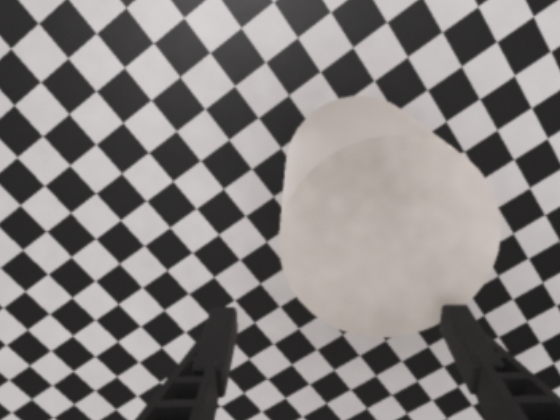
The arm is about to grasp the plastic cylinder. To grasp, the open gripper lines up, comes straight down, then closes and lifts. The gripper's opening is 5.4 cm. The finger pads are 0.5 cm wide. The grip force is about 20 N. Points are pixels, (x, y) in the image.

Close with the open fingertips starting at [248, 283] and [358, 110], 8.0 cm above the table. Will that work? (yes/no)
no
